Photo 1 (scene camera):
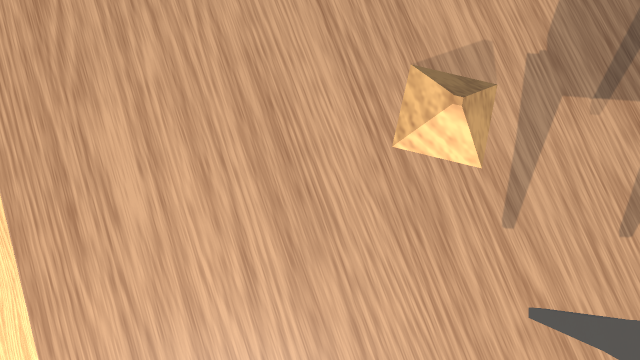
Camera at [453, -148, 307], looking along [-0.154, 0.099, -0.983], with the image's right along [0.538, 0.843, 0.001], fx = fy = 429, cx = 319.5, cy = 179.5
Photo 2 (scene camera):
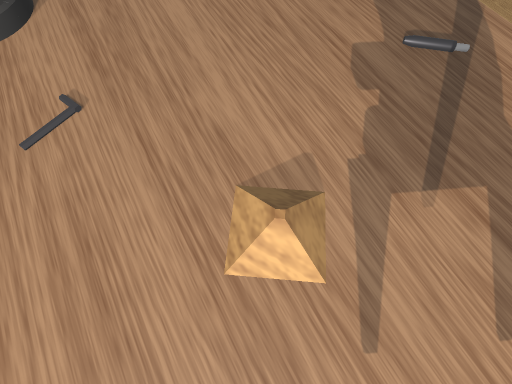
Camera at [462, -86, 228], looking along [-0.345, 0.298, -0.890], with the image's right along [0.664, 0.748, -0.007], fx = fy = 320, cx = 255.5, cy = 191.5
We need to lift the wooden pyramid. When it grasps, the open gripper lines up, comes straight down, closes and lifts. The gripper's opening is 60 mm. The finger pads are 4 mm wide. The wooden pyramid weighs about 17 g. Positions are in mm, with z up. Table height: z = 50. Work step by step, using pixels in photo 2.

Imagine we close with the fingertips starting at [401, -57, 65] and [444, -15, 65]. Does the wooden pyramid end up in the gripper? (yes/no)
Open fingertips: [223, 224] and [334, 231]
Their height above the table: 15 mm
Way in: clear.
The fingers overlap it by 10 mm from their tips.
They meet a corner or a slope.
That's too steep for friction to hold.
Answer: no
